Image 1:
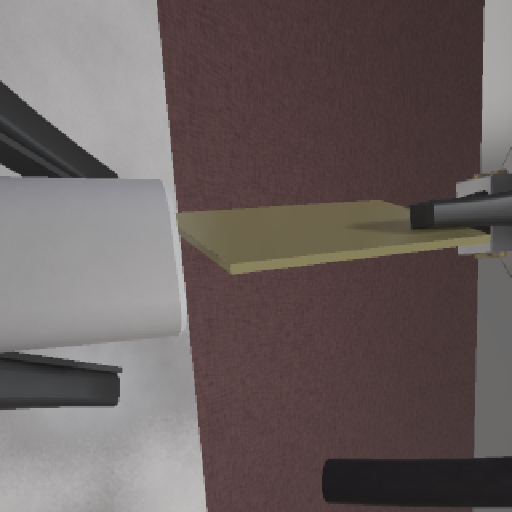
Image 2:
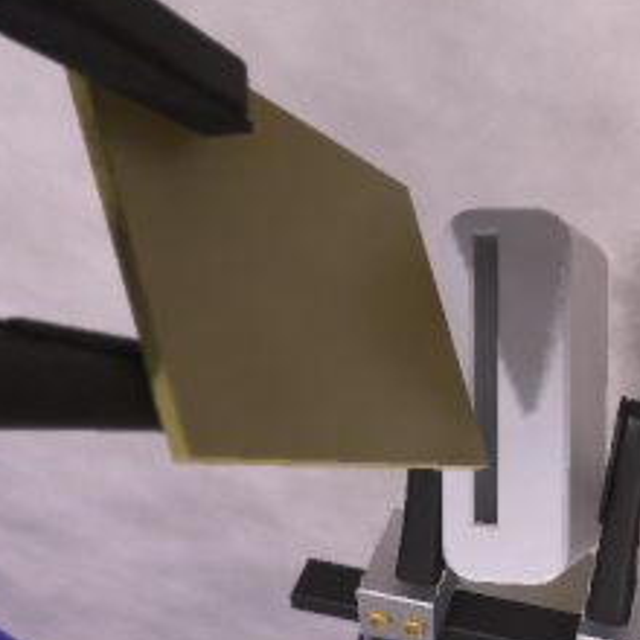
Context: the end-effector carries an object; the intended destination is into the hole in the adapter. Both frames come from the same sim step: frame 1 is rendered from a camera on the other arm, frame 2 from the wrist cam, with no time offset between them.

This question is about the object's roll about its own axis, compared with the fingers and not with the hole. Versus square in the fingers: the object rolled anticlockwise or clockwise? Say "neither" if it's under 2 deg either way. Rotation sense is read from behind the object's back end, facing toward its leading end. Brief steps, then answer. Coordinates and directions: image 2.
Across its leading end, its midline runs from [403, 190] to [484, 467]
Square in the fingers, that would run from [442, 180] to [444, 474]
So it's rolled about 17° anticlockwise
=> anticlockwise
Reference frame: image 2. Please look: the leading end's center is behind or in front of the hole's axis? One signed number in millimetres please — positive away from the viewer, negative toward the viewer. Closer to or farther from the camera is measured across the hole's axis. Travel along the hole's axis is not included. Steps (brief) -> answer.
Image 2: leading end at [443, 327], hole at [484, 380]
Image 1: leading end at [190, 239], hole at [149, 253]
Let g be the gap along the axis, d the offset away from image 2's camera, and s the offset downward in image 2
s ≈ -8.2 mm
In image 2 it looks 6.6 mm out along the axis: 0.32 g + 0.94 d + 0.07 s = 6.6
In image 1 it looks 9.2 mm out along the axis: 0.99 g - 0.02 d + 0.12 s = 9.2
Solving: g = 10.4 mm, d = 4.1 mm
=> 4.1
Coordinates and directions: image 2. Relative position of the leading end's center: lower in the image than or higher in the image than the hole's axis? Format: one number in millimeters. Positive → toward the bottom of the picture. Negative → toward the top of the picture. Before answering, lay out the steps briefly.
Leading end at [443, 327], hole at [484, 380]
Gap along the axis ≈ 10.3 mm
Pushed straight in, it lands at [465, 331]
Its miss has a component of 47.3 px toward the top of the picture
Scale that way ≈ 5.75 px/mm
Offset = 47.3 / 5.75 = 8.2 mm
=> -8.2
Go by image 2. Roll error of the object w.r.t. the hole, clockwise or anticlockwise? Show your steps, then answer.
Across its leading end, its midline runs from [403, 190] to [484, 467]
Matched to the hole, that would run from [447, 180] to [439, 474]
So it's rolled about 19° anticlockwise
=> anticlockwise
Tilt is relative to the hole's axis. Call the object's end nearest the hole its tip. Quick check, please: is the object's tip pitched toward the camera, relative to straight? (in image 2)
Yes
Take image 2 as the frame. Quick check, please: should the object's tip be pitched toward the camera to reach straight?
No
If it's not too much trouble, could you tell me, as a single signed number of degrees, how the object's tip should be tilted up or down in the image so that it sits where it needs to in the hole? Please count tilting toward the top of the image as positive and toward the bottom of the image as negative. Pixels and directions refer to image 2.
+5°
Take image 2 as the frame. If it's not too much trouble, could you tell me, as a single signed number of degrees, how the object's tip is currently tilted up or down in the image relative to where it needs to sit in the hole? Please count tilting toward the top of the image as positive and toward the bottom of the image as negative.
-5°
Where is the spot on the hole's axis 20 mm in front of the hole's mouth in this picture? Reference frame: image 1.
[243, 250]
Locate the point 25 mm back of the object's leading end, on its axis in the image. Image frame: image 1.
[288, 231]
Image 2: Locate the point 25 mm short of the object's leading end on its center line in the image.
[365, 300]
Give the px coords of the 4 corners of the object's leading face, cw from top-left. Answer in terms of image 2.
[397, 192], [408, 188], [490, 465], [479, 469]
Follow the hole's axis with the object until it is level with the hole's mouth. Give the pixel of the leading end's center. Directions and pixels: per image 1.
[143, 240]
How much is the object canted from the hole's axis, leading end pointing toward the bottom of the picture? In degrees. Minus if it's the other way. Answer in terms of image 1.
4
